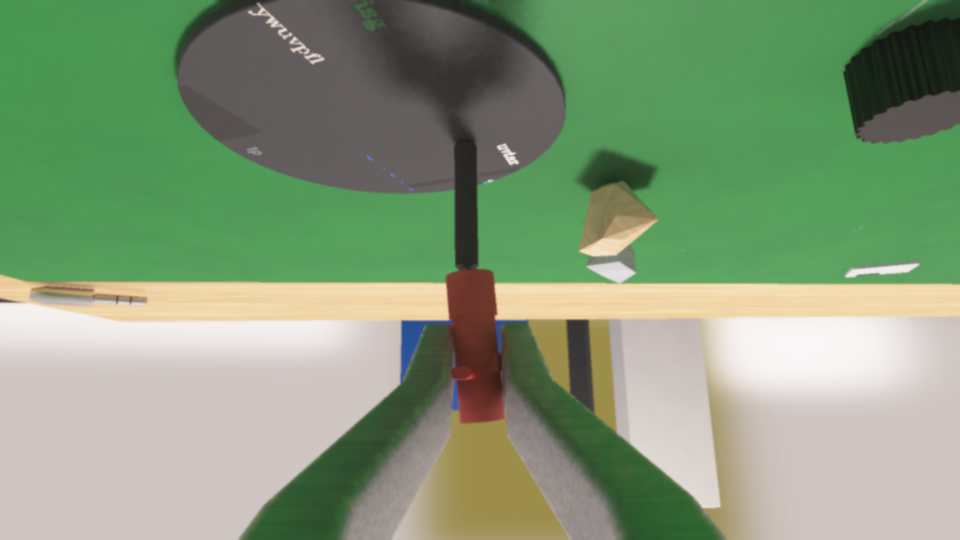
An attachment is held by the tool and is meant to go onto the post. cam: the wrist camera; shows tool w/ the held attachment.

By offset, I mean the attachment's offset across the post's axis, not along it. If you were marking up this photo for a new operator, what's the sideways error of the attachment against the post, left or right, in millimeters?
Right, 0.6 mm

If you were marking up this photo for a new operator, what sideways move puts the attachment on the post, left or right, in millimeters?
Left, 0.6 mm

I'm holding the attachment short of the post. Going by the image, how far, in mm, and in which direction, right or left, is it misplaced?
0.6 mm, right

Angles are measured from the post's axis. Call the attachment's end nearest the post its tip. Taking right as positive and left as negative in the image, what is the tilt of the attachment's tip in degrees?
-4°

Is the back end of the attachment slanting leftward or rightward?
It slants rightward.

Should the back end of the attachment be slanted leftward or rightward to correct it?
It should be slanted leftward.

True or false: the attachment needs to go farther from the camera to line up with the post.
True
